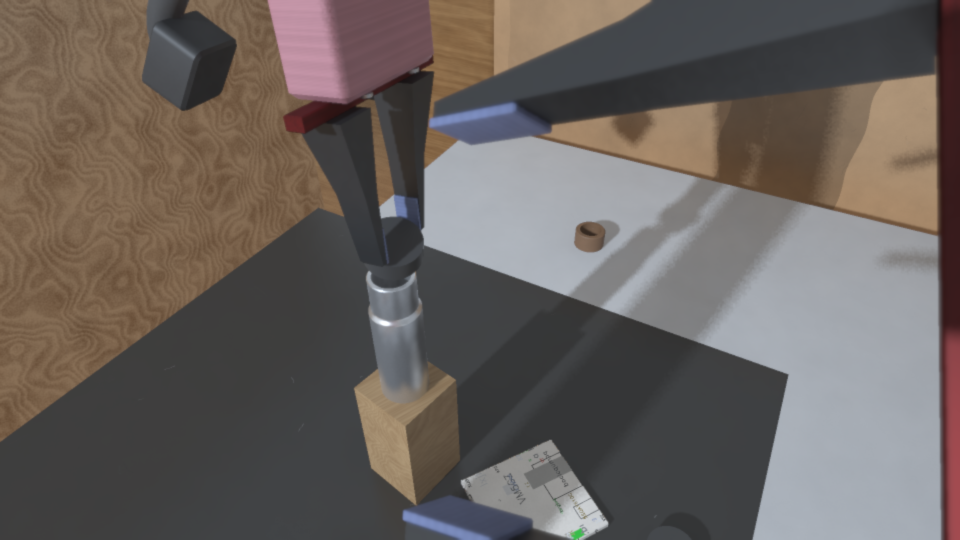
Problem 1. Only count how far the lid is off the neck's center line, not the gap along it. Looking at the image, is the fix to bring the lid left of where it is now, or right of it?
The fix is to bring it left.
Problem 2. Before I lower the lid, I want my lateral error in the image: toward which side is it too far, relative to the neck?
The right.
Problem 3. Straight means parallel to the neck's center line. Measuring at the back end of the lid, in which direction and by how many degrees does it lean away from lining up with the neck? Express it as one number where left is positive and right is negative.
-4°
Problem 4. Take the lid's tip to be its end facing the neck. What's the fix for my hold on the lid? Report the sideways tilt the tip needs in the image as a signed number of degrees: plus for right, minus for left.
4°
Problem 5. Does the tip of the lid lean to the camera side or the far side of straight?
It leans to the far side, by 18°.
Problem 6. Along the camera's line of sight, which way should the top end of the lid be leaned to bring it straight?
Away from the camera
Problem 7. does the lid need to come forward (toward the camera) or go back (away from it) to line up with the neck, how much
back, 1.6 mm
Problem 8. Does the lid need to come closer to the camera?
No.
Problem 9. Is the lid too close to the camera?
Yes.
